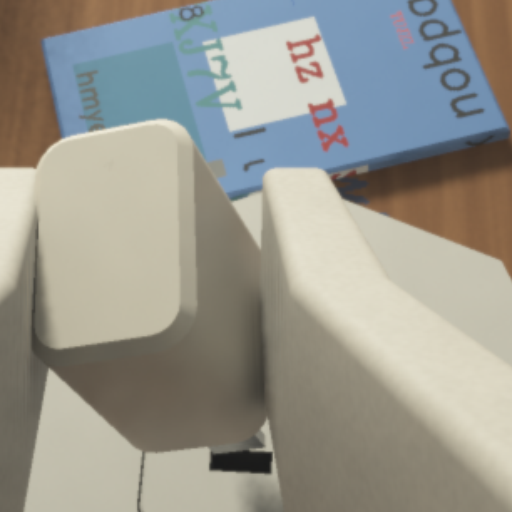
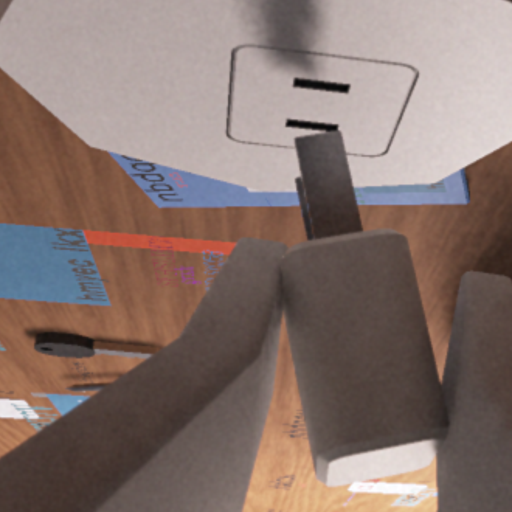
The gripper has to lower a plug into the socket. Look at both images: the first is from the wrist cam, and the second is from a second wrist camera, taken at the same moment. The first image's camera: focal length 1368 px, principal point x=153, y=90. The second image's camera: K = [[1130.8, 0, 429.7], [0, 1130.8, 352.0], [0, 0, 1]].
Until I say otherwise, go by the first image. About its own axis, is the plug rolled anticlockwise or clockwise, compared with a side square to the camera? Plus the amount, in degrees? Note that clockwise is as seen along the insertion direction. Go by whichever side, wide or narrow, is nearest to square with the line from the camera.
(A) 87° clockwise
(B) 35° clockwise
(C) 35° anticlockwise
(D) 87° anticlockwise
B

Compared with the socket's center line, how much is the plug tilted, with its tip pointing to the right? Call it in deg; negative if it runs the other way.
14

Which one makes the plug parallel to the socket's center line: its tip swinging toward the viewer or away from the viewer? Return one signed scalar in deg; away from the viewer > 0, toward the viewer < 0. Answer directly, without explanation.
-1

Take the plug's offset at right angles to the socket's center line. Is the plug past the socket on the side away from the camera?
No

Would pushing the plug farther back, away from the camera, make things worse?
No

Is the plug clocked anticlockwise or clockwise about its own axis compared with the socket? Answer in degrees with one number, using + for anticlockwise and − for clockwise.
5

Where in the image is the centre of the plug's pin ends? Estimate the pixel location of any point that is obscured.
x=238, y=393

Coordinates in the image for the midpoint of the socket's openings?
x=243, y=411

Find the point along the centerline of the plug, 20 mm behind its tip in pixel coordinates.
x=185, y=329

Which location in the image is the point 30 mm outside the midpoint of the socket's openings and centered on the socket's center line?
x=233, y=303

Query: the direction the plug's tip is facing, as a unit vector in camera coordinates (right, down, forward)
[0.33, 0.52, 0.78]

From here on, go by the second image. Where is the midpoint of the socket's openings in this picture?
x=316, y=106

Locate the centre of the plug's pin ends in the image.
x=316, y=155

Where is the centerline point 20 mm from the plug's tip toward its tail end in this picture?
x=345, y=291

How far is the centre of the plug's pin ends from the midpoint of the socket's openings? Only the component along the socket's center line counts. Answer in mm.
8 mm

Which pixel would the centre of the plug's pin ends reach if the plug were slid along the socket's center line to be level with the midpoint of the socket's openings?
x=319, y=103

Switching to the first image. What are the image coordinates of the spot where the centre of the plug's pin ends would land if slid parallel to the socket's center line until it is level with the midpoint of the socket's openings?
x=240, y=418

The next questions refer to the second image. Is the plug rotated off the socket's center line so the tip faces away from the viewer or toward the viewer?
away

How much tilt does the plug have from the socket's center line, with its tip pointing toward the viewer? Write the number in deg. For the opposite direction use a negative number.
-2

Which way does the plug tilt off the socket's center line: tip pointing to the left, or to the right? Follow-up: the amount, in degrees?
left, 14°

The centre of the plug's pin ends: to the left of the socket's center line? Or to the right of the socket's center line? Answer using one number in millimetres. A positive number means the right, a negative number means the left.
0
